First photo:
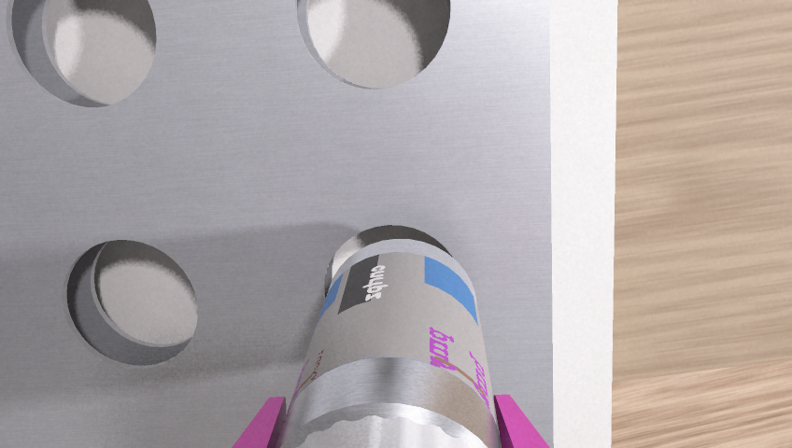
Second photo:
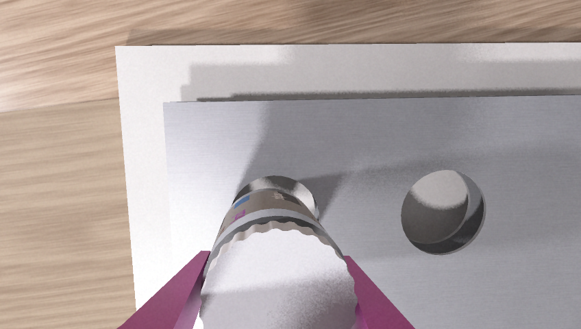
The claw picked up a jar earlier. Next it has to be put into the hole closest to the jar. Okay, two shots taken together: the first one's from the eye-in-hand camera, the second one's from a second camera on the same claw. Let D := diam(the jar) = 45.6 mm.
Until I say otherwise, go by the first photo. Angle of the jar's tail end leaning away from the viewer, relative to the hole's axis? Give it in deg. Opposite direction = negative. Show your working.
If it were straight, the jar would be seen about 21° from end-on
It's seen about 27° from end-on
Its tail end leans 27 - 21 = 6° away from the viewer, so its leading end points toward the viewer
So: +6

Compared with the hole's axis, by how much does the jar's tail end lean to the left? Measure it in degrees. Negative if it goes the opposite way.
-1

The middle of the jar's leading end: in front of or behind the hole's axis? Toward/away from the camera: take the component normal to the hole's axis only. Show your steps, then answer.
The first photo: leading end at (401, 305), hole at (393, 293)
The second photo: leading end at (268, 234), hole at (274, 220)
Let g be the gap along the axis, d the offset away from the first photo's camera, and s the offset to the right in the first photo
s ≈ 3.3 mm
In the first photo it looks 3.3 mm out along the axis: 0.34 g + 0.94 d - 0.02 s = 3.3
In the second photo it looks 6.5 mm out along the axis: 0.29 g - 0.91 d - 0.29 s = 6.5
Solving: g = 17.3 mm, d = -2.7 mm
So: in front
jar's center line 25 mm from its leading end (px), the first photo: (398, 348)
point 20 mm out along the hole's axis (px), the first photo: (389, 315)
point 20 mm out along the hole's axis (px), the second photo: (276, 232)
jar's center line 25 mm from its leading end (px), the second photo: (270, 247)
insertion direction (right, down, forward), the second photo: [-0.09, -0.17, 0.98]
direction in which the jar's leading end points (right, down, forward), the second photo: [-0.09, -0.06, 0.99]
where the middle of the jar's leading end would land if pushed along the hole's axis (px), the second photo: (267, 224)
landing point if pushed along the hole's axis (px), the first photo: (403, 286)

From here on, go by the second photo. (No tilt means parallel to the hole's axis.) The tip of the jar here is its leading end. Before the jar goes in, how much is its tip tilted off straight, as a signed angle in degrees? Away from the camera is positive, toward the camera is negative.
+6°

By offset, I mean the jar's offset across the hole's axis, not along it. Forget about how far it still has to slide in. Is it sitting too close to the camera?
No

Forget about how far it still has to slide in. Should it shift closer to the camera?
Yes
